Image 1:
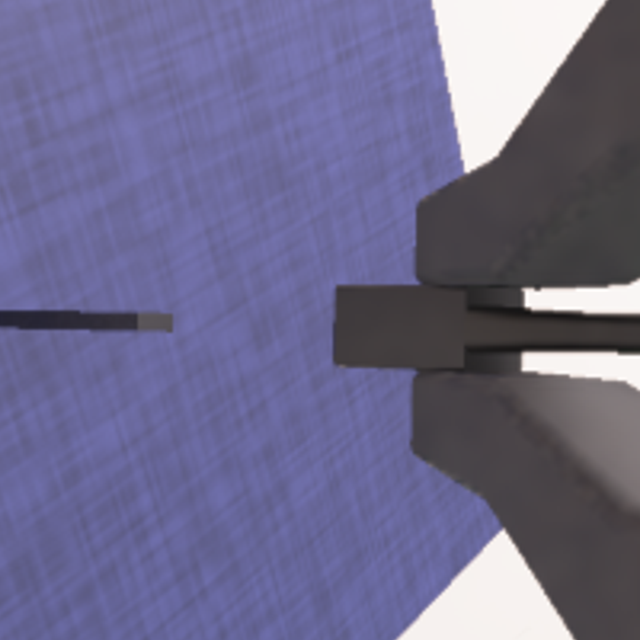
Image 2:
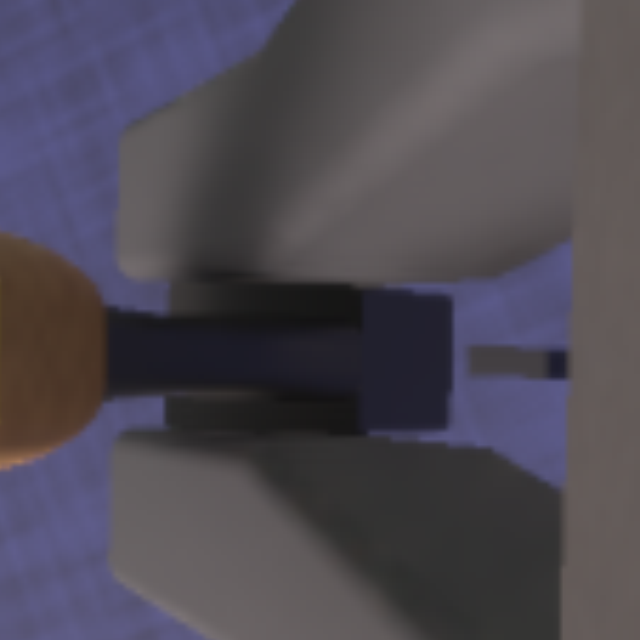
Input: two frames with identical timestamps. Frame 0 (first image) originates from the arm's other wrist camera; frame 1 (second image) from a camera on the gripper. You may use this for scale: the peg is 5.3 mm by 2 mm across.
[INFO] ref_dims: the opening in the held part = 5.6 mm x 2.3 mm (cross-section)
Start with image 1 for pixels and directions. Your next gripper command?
It's lined up and straight, so slide it straight on.
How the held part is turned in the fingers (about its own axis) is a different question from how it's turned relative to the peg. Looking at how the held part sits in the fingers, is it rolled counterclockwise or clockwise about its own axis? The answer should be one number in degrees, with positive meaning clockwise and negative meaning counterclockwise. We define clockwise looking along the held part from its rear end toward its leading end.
0
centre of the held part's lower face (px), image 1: (365, 326)
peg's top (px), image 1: (155, 322)
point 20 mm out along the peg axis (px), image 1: (310, 324)
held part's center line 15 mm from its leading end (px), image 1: (500, 330)
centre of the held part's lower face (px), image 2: (361, 360)
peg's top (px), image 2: (506, 362)
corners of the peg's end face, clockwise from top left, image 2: (468, 345), (546, 347), (545, 378), (467, 376)
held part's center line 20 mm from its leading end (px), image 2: (219, 356)
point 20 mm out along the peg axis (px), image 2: (401, 361)
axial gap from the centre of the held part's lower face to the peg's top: 26.5 mm
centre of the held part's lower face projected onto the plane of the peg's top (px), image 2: (506, 361)
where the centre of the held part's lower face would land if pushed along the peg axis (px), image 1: (155, 322)
